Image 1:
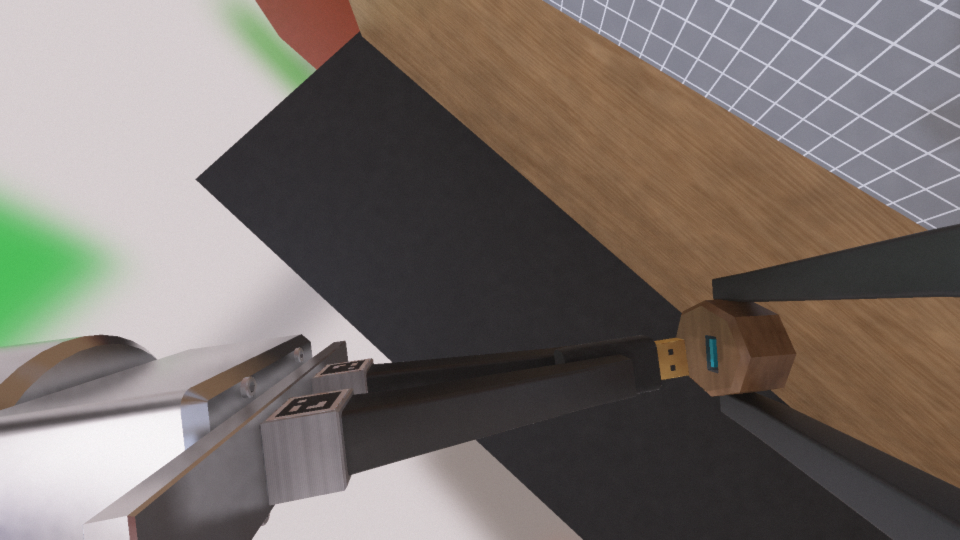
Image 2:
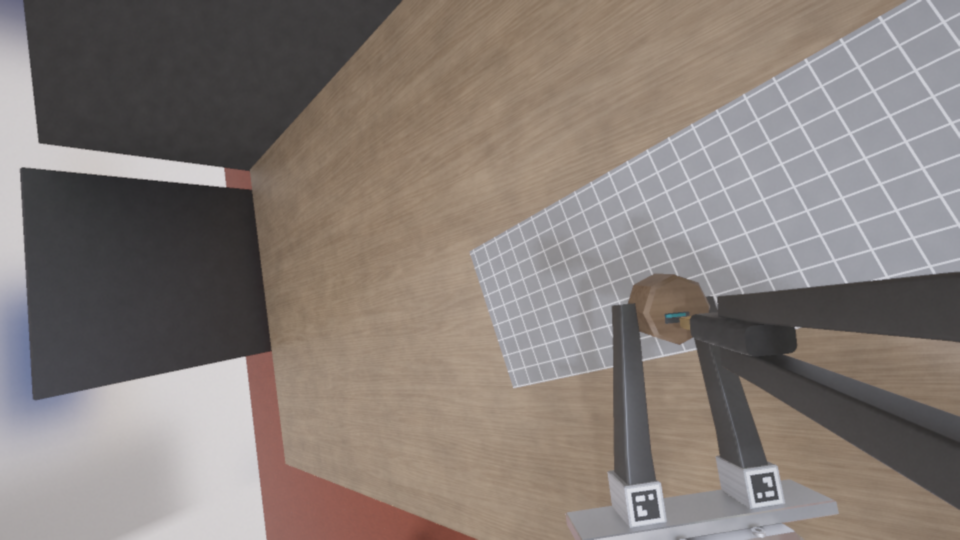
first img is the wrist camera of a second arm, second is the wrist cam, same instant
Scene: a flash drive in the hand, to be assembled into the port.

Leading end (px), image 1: (682, 356)
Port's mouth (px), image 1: (711, 353)
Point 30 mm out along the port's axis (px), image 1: (632, 359)
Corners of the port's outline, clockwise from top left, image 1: (705, 334), (716, 336), (718, 373), (707, 370)
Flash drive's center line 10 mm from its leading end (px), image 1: (655, 360)
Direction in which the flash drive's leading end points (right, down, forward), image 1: [0.98, -0.11, 0.15]
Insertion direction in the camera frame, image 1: [0.99, -0.03, 0.17]
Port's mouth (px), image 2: (677, 317)
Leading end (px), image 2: (693, 321)
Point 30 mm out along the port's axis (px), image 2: (725, 328)
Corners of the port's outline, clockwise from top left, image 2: (664, 313), (689, 311), (690, 321), (665, 324)
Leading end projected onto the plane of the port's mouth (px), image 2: (677, 317)
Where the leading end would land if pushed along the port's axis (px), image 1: (711, 353)
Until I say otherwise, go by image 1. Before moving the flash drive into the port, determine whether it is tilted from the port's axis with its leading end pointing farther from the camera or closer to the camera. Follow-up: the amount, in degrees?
2.8° closer
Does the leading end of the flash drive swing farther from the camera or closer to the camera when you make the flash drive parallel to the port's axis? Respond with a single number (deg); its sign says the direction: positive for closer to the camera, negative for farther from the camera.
-2.8
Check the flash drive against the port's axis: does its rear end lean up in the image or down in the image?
Down
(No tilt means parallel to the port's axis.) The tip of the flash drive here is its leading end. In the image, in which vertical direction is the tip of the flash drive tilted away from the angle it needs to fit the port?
Up
